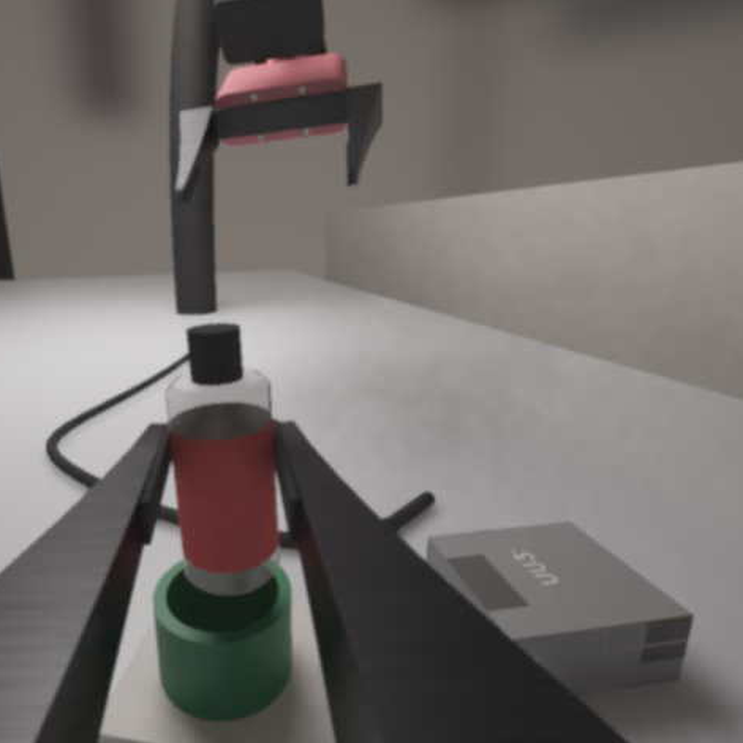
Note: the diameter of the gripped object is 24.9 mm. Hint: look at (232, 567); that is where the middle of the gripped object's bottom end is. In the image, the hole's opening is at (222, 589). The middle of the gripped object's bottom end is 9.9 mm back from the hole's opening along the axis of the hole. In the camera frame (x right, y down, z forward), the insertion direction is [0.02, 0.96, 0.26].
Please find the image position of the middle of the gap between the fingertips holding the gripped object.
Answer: (223, 435)
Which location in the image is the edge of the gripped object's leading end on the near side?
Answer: (234, 595)
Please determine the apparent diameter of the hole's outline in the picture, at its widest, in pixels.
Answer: 114 px
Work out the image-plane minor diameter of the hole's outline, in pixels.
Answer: 76 px
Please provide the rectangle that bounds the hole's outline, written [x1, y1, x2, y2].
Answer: [165, 555, 279, 632]
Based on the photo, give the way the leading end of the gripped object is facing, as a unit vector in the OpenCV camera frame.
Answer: [0.06, 0.96, 0.27]
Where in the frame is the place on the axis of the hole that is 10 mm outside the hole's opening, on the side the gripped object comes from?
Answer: (221, 558)
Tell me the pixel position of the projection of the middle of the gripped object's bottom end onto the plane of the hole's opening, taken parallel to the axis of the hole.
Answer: (234, 599)
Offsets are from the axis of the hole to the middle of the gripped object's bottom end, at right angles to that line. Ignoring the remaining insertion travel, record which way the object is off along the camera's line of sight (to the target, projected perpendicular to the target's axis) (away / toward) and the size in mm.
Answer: Toward, 4.3 mm
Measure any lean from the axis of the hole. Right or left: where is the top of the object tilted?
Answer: left
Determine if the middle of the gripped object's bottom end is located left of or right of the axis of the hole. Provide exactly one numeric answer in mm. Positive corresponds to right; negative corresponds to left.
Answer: 3.0
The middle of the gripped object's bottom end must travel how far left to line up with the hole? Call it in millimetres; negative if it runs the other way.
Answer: 3.0
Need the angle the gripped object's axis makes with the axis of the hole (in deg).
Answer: 2°
